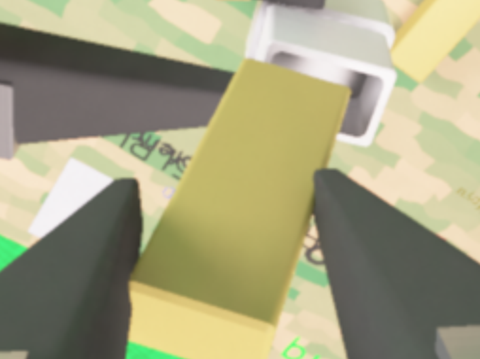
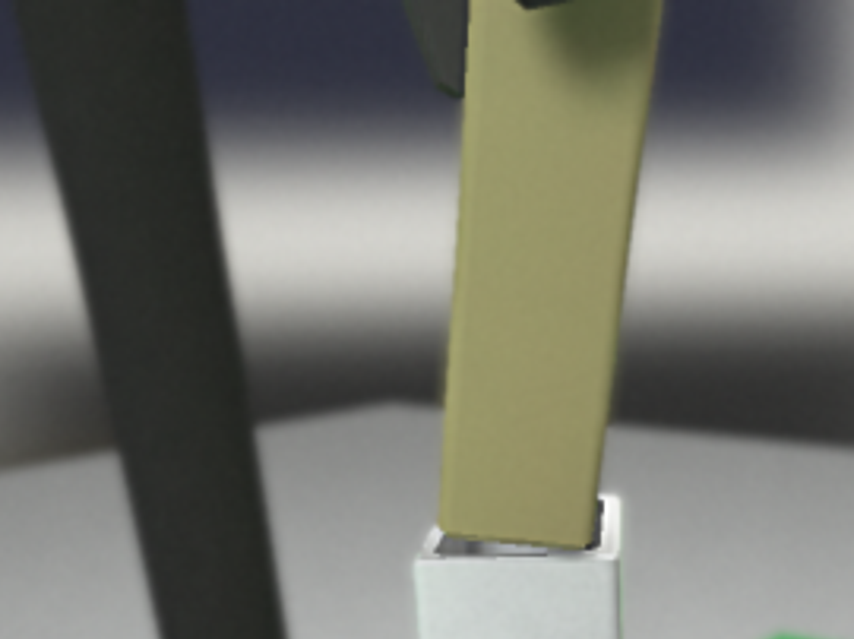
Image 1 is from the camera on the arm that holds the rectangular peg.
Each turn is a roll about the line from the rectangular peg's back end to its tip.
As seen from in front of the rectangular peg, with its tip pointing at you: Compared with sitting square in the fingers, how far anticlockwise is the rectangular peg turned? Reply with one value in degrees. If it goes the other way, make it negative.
10.8
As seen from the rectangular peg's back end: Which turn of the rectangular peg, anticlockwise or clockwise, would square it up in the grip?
Anticlockwise
